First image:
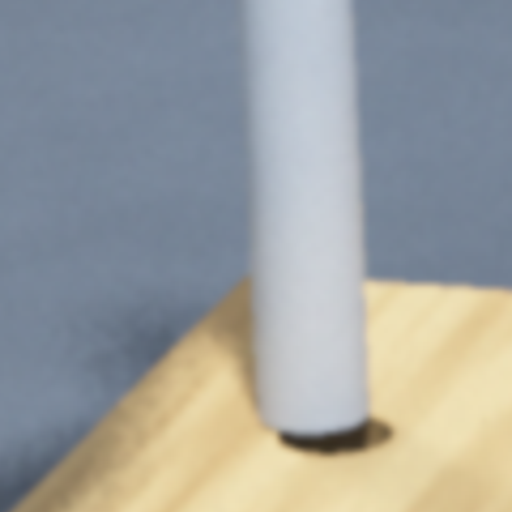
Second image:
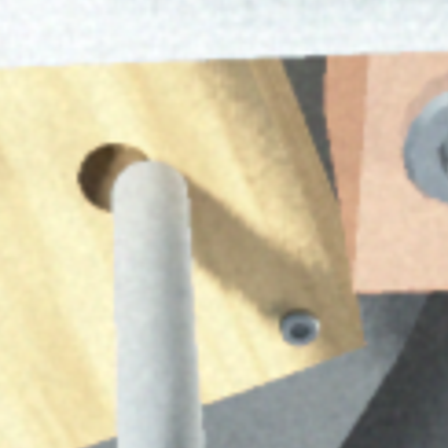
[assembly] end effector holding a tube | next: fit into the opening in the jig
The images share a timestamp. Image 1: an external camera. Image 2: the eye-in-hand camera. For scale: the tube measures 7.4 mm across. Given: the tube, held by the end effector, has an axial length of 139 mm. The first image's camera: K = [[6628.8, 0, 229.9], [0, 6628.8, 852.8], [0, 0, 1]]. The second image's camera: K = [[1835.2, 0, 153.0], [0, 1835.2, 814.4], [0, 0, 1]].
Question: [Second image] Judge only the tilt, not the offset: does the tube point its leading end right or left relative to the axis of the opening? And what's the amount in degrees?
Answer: 0.0 degrees
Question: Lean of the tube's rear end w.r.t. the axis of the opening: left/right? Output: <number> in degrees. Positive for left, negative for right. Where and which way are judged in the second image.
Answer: 0.0
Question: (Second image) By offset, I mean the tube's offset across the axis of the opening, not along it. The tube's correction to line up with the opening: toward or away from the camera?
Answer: Toward
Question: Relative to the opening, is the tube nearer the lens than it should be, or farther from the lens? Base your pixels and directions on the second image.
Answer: Farther
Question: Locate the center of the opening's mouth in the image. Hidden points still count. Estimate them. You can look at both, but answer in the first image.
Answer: [335, 434]
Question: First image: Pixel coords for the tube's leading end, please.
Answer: [314, 412]
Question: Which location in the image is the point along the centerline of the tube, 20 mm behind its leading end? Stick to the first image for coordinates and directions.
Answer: [300, 121]
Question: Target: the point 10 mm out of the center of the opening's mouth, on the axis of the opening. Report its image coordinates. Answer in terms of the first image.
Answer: [328, 289]
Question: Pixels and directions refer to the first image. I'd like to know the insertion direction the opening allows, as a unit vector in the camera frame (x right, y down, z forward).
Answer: [0.05, 0.91, 0.41]
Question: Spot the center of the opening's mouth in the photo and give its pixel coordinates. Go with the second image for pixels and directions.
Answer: [117, 178]
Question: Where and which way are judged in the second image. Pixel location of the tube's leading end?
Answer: [150, 194]
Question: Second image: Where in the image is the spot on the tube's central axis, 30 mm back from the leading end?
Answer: [157, 385]
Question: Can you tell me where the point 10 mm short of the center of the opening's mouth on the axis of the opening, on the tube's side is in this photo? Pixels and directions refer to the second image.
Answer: [118, 237]
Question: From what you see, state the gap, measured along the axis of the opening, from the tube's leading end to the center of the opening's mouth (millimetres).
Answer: 0.3 mm
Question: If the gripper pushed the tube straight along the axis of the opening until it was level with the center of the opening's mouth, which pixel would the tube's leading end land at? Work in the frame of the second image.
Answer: [150, 192]
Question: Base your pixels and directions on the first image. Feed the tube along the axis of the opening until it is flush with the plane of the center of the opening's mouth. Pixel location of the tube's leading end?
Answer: [314, 417]
